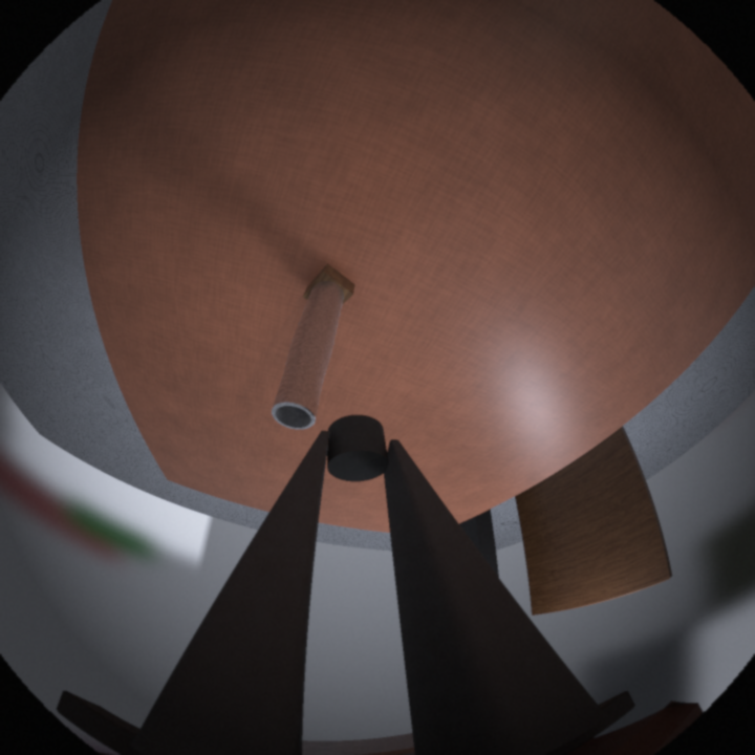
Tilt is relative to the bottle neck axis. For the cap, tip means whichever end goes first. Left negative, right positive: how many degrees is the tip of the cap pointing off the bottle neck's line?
-6°
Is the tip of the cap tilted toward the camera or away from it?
away
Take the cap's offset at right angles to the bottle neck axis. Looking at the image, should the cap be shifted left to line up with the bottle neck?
Yes
